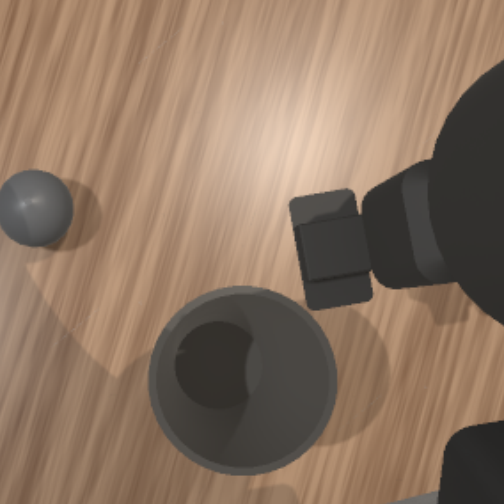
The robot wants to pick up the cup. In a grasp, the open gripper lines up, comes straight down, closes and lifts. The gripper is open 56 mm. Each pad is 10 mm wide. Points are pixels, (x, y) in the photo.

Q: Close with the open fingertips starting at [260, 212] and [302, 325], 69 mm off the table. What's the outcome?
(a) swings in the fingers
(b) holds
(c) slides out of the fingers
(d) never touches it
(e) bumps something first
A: e
